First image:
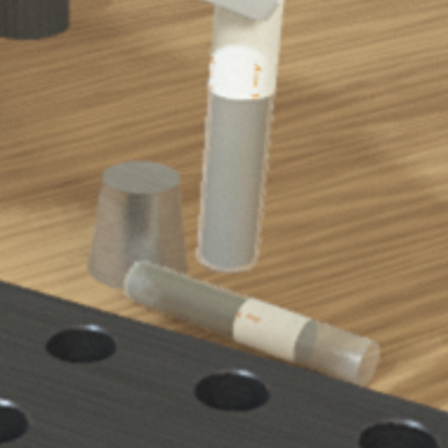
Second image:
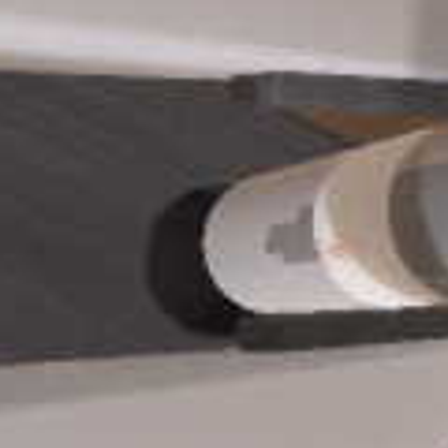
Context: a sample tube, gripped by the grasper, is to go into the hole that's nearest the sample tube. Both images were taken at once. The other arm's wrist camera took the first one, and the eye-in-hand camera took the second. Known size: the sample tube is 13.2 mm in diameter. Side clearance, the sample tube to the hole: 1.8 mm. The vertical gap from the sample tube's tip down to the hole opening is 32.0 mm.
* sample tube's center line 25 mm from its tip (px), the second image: (344, 232)
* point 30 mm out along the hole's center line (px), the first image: (240, 272)
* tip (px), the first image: (227, 261)
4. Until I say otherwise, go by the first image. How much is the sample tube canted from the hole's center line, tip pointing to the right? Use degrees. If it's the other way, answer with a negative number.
-1
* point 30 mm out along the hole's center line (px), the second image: (296, 254)
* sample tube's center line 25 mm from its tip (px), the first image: (236, 152)
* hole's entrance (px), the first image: (231, 390)
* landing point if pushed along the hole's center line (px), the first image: (218, 387)
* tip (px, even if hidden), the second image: (270, 244)
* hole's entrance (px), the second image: (226, 259)
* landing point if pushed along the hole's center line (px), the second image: (198, 251)
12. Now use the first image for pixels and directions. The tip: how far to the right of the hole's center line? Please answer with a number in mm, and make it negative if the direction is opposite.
-3
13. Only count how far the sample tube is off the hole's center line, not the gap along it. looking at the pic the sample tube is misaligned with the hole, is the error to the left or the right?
to the left
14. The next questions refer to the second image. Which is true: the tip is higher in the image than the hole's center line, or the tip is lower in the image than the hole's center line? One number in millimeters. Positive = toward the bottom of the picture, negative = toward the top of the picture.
-1
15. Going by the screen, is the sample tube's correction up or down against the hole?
The correction is down on the screen.
